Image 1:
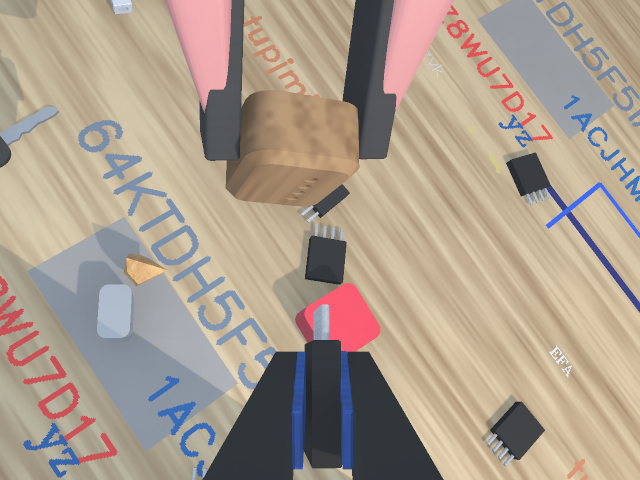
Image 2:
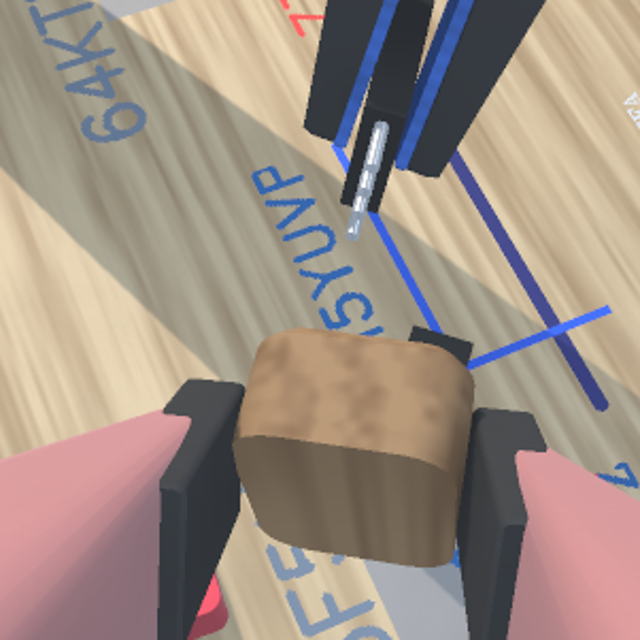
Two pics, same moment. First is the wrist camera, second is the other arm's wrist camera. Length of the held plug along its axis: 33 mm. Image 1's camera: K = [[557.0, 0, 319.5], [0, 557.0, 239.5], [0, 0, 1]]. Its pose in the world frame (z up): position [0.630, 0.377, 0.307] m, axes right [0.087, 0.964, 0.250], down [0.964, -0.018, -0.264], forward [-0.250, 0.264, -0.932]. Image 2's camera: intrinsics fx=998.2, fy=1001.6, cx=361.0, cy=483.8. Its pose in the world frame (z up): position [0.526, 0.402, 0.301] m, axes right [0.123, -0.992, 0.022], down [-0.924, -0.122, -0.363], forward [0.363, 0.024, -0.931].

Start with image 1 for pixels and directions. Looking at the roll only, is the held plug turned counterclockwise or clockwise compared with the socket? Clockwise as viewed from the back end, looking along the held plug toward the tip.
Counterclockwise
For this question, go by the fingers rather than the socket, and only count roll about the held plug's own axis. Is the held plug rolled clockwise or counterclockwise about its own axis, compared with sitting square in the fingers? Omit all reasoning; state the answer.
Clockwise
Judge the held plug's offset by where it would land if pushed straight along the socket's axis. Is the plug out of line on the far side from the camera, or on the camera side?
On the camera side, 2 mm.
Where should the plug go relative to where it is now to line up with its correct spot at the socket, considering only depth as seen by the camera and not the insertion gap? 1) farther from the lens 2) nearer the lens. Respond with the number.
1
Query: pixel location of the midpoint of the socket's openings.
(301, 189)
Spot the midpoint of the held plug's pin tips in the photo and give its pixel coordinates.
(320, 308)
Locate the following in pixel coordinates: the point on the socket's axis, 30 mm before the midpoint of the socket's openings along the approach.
(300, 313)
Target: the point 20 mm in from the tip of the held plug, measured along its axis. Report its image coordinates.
(321, 398)
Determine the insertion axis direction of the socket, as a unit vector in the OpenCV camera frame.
[0.00, -0.98, 0.22]
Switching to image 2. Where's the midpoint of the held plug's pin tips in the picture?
(361, 204)
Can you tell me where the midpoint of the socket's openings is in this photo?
(348, 396)
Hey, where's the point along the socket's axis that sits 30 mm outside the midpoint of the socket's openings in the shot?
(389, 218)
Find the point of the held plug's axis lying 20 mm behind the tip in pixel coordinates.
(386, 100)
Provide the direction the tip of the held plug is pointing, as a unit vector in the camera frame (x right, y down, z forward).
[-0.19, 0.89, -0.41]
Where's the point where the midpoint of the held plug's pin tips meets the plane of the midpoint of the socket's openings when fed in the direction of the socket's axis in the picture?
(317, 379)
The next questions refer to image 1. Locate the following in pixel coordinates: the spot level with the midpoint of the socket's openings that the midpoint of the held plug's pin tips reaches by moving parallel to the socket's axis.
(320, 187)
